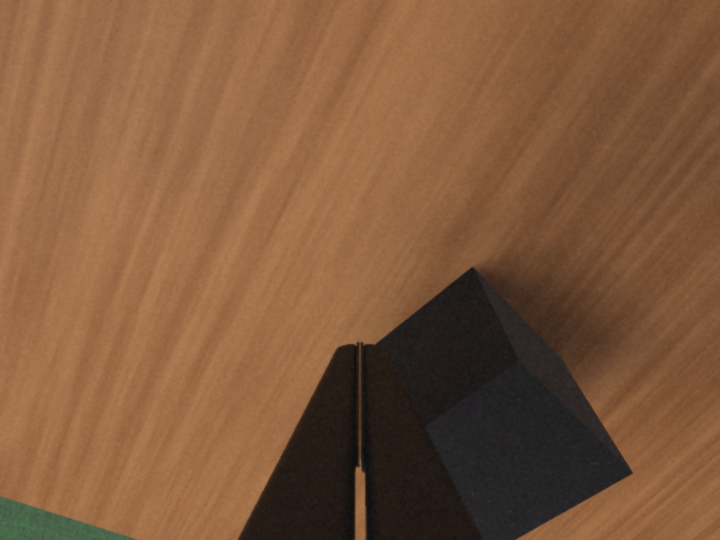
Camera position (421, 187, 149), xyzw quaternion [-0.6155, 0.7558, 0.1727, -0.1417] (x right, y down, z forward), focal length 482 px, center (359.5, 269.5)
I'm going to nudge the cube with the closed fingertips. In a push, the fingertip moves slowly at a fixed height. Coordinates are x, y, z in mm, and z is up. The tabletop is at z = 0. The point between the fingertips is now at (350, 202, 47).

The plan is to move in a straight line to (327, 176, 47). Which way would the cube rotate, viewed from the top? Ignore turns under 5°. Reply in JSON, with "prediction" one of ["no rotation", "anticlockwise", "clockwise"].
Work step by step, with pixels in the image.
The push goes from (359, 351) to (472, 404).
In the image, it goes mostly right.
The center of mass is at (476, 405). Projected to the push's height, it's at (492, 454).
The push's line passes above the center of mass.
Pushing right, above the center of mass, turns it clockwise.
Answer: {"prediction": "clockwise"}
